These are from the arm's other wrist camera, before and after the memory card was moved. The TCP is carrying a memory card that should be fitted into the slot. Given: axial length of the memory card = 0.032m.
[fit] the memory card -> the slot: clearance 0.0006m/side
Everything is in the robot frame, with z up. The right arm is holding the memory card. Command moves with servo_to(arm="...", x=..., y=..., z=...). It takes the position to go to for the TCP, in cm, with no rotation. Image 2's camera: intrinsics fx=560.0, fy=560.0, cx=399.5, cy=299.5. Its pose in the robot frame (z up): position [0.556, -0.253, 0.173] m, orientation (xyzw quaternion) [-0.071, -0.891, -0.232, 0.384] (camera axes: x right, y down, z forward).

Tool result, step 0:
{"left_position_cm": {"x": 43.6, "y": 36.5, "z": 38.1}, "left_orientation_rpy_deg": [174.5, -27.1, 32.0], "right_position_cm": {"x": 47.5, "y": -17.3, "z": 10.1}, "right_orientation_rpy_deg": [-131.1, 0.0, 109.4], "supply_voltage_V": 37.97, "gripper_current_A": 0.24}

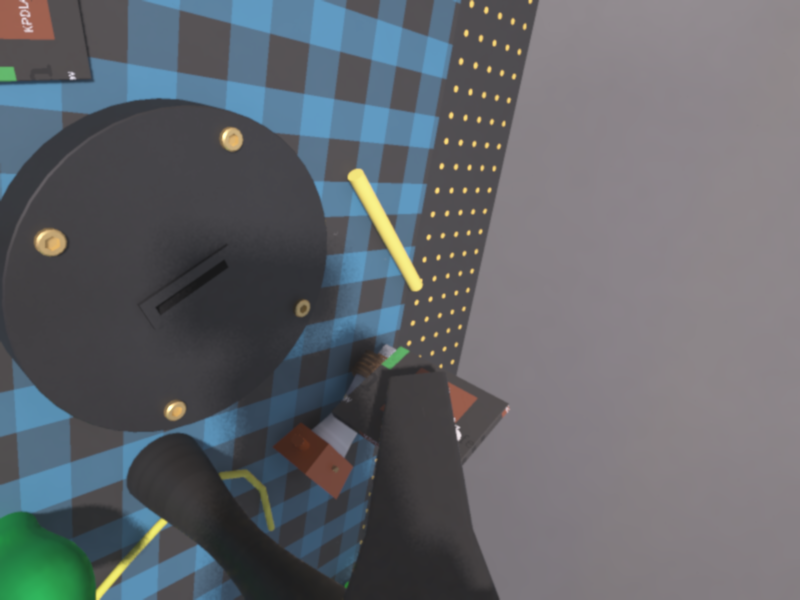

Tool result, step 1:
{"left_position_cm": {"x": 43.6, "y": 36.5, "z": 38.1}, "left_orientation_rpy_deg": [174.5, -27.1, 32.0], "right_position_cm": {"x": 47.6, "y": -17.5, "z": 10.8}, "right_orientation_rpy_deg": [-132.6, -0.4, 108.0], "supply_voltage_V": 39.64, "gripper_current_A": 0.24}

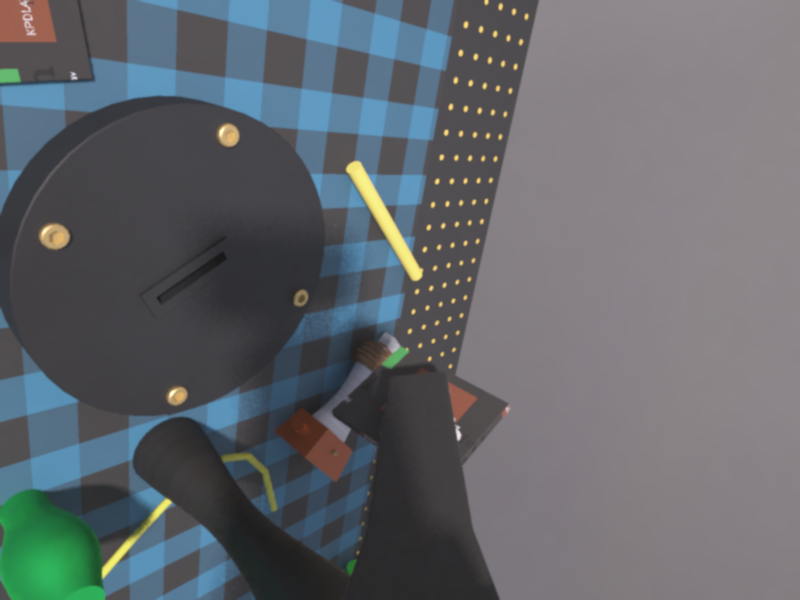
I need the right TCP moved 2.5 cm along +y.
servo_to(arm="right", x=47.6, y=-15.0, z=10.8)
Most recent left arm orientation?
[174.5, -27.1, 32.0]
